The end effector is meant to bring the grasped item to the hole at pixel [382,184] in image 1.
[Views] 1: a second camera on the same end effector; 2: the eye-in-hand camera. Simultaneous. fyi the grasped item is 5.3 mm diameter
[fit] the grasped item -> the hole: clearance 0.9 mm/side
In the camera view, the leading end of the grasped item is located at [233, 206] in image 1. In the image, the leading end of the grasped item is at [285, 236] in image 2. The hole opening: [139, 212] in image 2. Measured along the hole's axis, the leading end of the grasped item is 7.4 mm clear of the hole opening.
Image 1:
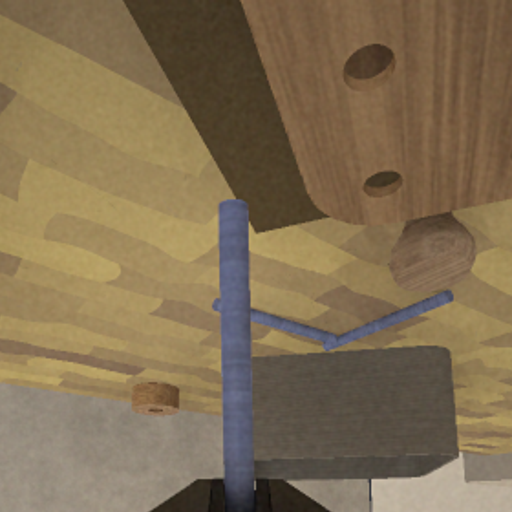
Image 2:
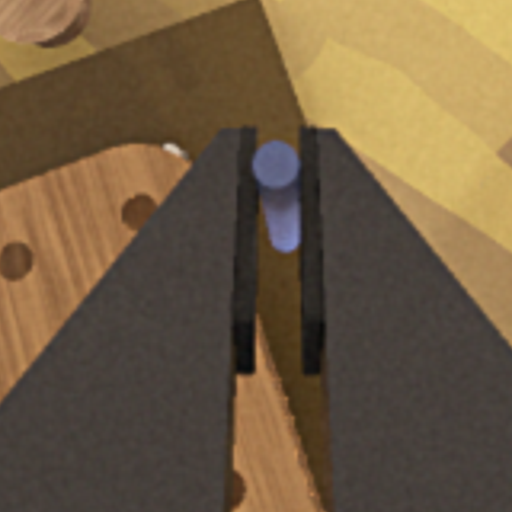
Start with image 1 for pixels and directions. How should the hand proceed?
Tilt the grasped item's rear end 9° closer to the camera, pivoting on its tip. Shift the grasped item 26.9 mm right and 8.4 mm farther from the camera. Then push it straight in.
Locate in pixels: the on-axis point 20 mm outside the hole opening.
[388, 284]
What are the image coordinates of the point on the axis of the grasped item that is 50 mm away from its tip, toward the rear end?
[239, 491]
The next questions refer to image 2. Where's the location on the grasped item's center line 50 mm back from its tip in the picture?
[279, 191]
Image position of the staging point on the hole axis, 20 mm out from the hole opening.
[122, 214]
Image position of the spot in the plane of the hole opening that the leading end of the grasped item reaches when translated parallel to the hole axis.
[285, 234]
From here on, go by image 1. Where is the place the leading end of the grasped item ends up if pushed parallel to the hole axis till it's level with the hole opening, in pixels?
[233, 169]
